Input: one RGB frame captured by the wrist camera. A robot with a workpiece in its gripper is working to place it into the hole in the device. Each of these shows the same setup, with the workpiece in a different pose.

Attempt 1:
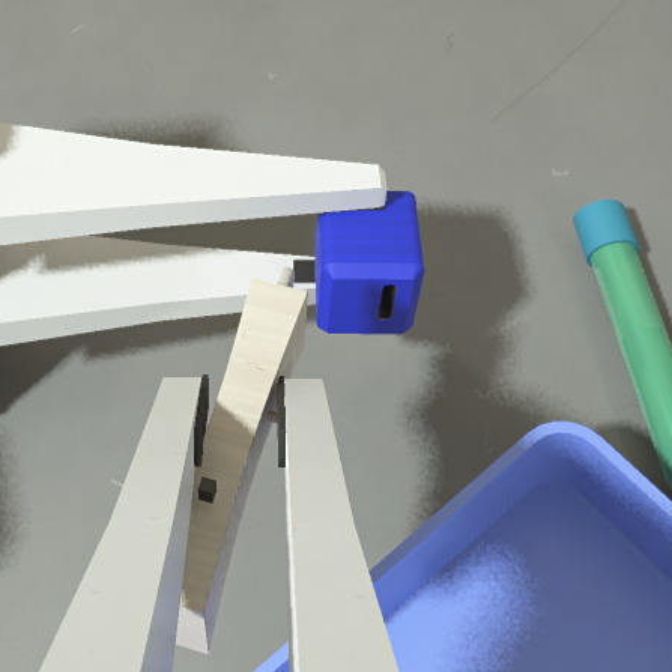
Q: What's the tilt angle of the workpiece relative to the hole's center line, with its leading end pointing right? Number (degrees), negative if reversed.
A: 16
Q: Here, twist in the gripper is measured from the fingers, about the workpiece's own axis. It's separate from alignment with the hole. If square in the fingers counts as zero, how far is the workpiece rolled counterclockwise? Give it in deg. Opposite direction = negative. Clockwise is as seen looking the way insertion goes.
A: 0
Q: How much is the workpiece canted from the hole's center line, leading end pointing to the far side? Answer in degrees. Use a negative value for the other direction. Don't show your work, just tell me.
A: 2
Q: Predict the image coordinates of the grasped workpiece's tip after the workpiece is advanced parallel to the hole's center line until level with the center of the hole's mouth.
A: [287, 229]
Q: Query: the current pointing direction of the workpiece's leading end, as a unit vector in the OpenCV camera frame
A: [0.29, -0.72, 0.63]

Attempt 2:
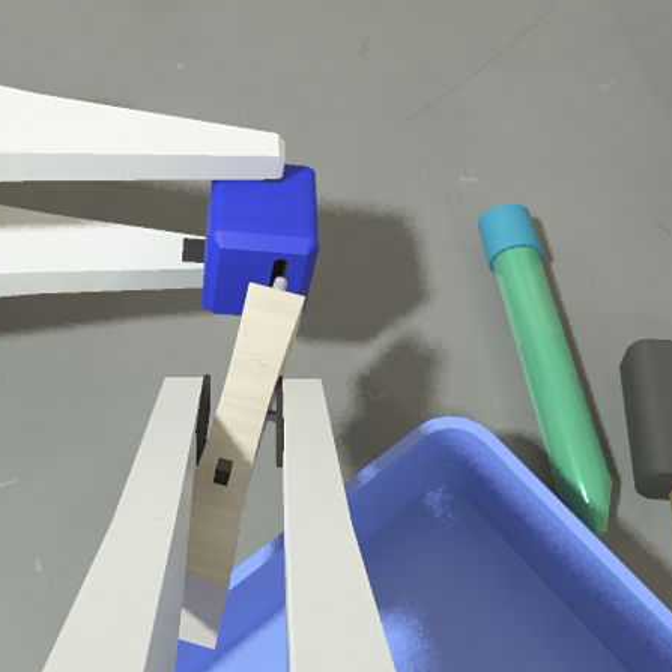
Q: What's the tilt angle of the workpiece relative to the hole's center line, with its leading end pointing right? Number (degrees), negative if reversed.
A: 12
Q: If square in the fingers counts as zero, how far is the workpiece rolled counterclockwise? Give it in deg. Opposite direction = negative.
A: -8
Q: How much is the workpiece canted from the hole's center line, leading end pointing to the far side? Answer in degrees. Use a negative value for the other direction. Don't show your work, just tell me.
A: 7
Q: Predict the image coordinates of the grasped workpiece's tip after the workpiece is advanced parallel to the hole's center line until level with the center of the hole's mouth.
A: [277, 264]
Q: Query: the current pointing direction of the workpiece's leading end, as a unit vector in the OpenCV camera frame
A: [0.22, -0.61, 0.76]

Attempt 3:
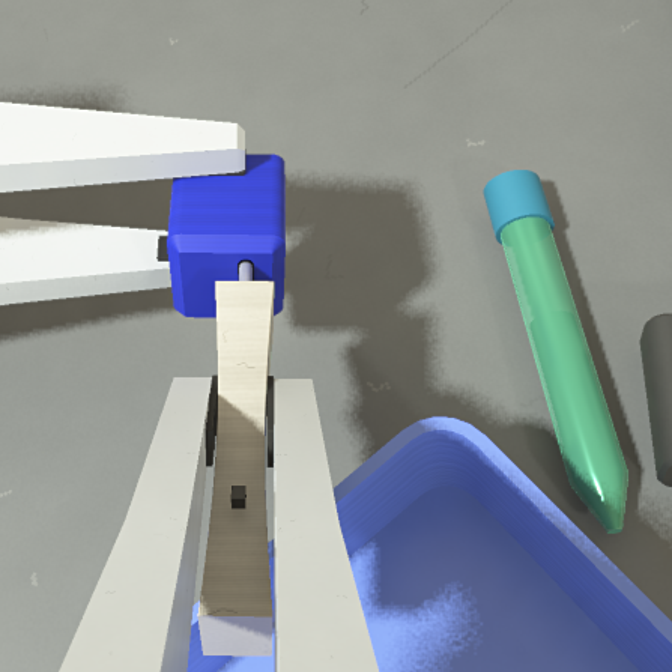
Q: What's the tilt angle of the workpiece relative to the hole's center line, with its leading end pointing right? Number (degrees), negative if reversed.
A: 0
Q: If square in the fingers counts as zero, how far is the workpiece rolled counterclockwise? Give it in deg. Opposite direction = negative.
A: 0
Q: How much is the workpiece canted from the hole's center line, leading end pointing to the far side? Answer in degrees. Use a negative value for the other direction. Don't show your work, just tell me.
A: 0
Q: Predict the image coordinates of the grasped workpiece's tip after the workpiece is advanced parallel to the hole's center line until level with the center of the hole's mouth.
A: [246, 281]
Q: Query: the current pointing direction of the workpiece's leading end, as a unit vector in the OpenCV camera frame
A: [0.02, -0.76, 0.65]

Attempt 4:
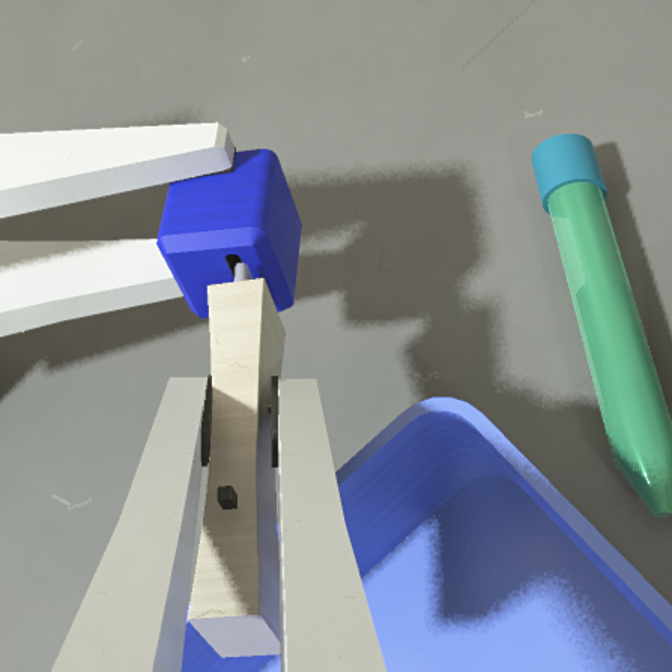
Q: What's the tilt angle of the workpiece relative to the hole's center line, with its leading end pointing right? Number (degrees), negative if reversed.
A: -5
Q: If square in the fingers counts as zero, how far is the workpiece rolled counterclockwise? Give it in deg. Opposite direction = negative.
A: 14
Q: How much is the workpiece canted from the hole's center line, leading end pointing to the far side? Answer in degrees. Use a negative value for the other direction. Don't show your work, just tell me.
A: 0
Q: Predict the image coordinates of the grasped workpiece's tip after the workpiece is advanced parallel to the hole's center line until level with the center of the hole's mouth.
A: [249, 274]
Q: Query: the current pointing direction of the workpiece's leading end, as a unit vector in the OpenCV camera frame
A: [0.02, -0.76, 0.65]

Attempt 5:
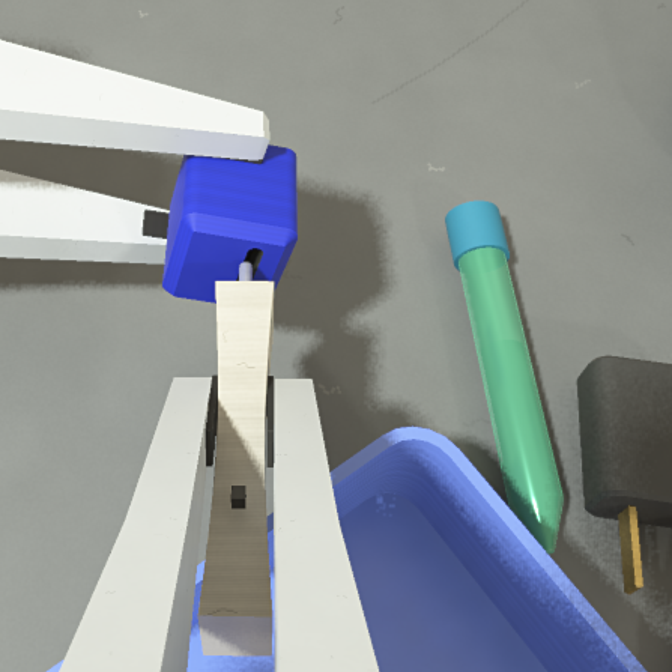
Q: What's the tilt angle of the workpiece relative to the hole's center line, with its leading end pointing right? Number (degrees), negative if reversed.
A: 0
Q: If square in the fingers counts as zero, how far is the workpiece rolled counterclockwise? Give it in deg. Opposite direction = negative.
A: 0
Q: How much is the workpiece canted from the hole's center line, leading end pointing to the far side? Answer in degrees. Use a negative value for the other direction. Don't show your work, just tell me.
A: 0
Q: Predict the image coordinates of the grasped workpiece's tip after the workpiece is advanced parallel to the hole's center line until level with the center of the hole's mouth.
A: [246, 275]
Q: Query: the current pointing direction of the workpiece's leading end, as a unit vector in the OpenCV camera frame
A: [0.02, -0.76, 0.65]
